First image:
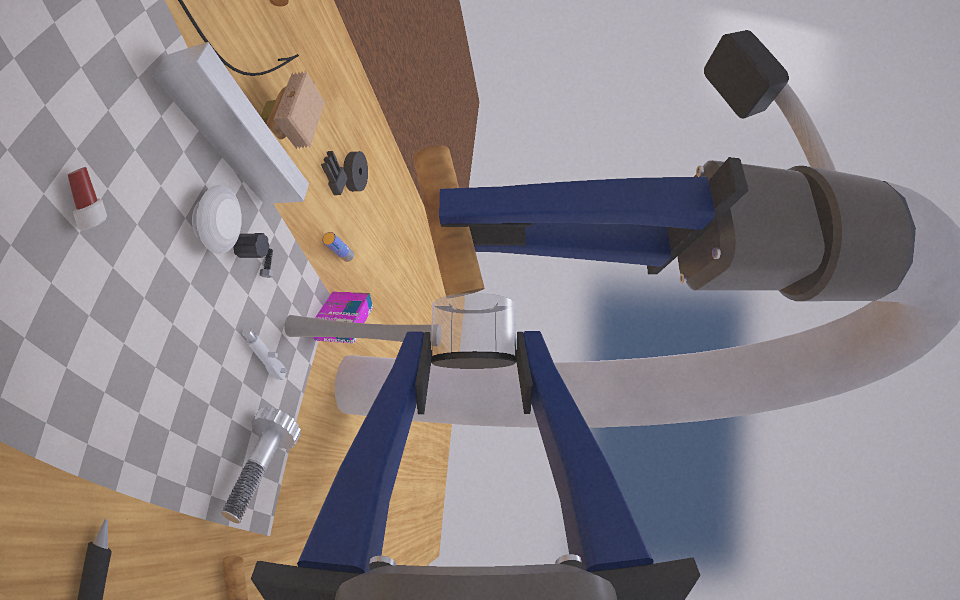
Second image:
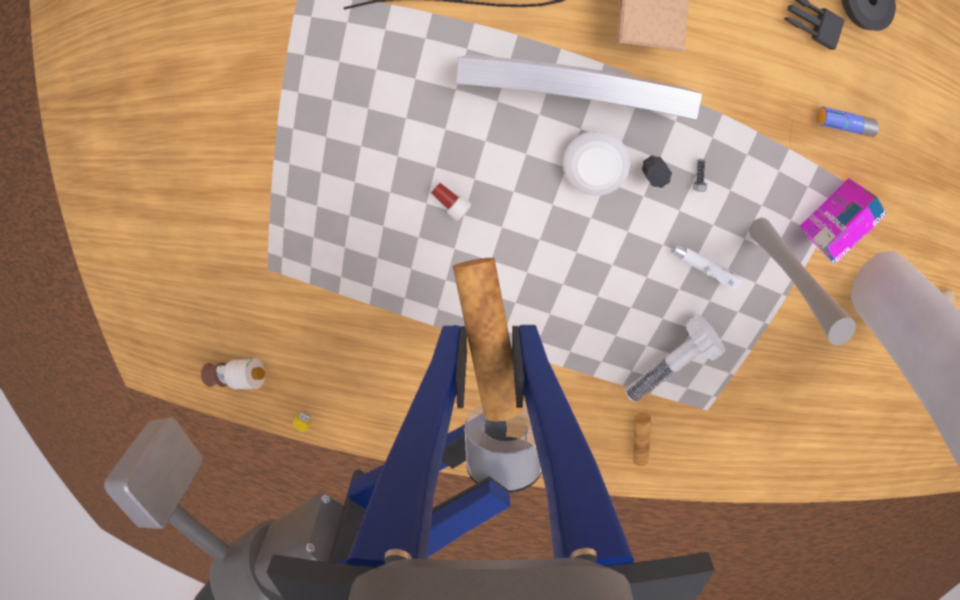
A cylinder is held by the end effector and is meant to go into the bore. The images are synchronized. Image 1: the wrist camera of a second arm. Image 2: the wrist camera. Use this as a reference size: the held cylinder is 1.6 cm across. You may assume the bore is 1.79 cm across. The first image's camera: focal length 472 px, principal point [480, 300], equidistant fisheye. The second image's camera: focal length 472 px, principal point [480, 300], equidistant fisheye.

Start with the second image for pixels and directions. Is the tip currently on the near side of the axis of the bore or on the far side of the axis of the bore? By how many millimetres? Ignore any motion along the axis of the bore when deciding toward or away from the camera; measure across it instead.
3.1 mm to the far side
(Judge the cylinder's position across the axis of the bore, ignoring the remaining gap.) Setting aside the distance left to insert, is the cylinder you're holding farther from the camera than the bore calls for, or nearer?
Farther
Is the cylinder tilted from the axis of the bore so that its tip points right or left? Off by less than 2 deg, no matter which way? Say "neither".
right
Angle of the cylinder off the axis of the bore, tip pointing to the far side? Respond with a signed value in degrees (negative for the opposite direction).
-13.6
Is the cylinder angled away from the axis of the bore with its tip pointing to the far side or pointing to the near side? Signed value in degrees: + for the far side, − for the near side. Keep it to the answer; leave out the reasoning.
-13.6
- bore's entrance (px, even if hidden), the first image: [473, 304]
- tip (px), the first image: [465, 293]
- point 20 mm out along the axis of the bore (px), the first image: [473, 257]
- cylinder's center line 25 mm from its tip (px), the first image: [451, 234]
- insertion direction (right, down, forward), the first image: [0.01, 0.96, -0.26]
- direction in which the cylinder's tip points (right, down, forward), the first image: [0.24, 0.97, -0.08]
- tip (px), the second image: [503, 411]
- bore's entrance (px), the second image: [505, 424]
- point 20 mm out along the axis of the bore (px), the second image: [506, 385]
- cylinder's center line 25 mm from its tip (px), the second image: [492, 355]
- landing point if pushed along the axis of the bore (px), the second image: [503, 419]
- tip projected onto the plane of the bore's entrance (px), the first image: [465, 303]
